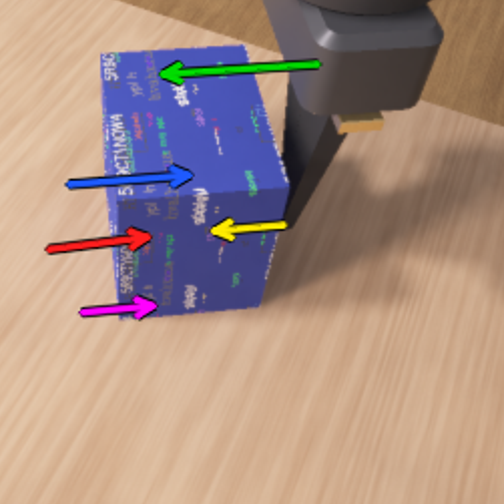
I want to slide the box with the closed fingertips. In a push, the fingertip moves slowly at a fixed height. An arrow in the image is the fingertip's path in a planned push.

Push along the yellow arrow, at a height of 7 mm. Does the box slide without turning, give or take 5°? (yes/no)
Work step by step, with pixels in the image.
The push goes from (283, 225) to (215, 230).
In the image, it goes mostly left.
The center of mass is at (181, 183). Projected to the push's height, it's at (177, 232).
The push's line passes through the center of mass.
Pushing left, through the center of mass, slides it with almost no turn.
Answer: yes
